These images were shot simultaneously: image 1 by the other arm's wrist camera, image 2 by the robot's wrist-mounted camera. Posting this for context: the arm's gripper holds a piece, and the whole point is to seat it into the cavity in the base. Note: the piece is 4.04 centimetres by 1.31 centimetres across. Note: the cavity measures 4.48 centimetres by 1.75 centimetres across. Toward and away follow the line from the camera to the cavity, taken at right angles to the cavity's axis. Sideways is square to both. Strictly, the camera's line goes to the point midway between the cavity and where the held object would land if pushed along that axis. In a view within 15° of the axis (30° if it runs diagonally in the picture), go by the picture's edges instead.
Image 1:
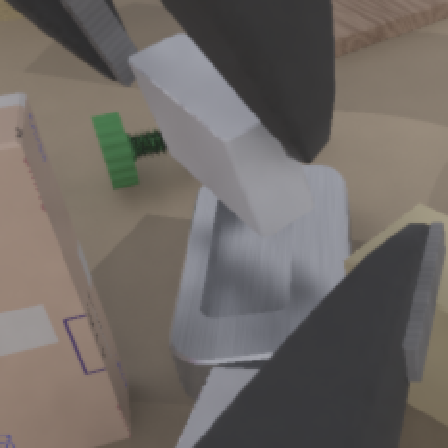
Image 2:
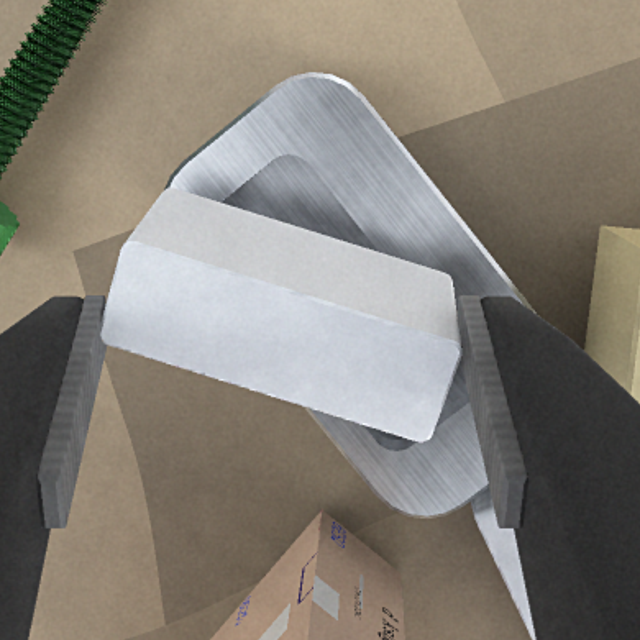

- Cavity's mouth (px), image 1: (251, 244)
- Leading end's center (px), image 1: (240, 179)
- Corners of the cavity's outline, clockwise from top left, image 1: (219, 188), (295, 182), (289, 310), (198, 320)
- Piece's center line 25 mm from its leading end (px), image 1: (203, 87)
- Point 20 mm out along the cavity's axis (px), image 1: (236, 169)
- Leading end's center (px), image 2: (295, 274)
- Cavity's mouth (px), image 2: (343, 304)
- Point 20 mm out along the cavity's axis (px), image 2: (339, 330)
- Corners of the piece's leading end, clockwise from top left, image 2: (164, 184), (455, 275), (423, 363), (139, 274)
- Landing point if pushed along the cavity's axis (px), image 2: (300, 263)
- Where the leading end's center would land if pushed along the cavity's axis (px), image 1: (249, 221)

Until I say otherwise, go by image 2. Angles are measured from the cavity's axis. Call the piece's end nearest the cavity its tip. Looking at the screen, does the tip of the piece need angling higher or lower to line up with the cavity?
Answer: Lower

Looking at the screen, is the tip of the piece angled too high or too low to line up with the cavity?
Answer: Too high

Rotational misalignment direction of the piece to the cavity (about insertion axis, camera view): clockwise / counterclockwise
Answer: counterclockwise

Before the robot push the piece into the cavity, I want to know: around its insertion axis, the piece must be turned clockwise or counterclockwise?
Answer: Clockwise

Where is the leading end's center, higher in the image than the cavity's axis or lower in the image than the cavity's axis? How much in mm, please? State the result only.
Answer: Higher, 6 mm

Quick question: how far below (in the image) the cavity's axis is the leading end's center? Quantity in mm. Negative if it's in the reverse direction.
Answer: -6

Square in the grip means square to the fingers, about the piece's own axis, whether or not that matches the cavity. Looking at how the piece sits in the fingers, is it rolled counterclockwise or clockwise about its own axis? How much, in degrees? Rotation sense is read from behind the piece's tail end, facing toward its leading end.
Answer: Clockwise, 17°

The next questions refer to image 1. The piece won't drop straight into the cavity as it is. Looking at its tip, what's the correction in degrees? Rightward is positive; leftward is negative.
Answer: -8°
